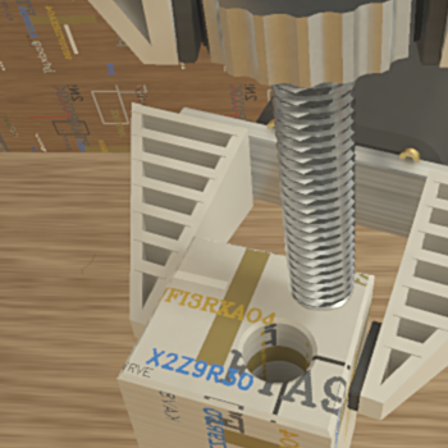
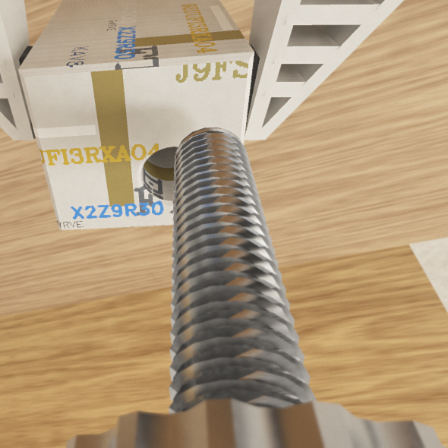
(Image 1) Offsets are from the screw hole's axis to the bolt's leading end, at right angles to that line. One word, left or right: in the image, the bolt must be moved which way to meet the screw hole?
left

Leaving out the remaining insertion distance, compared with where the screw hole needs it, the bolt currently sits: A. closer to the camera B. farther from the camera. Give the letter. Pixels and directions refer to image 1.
B

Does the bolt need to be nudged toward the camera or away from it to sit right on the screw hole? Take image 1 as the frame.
Toward it

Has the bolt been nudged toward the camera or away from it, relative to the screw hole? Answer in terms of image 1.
Away from it

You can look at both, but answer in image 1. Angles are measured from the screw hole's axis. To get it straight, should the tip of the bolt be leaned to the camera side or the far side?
Lean it 4° to the far side.

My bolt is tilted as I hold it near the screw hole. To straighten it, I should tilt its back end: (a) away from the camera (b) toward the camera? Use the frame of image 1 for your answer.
b

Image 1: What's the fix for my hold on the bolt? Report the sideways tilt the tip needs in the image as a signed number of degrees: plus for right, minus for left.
-3°
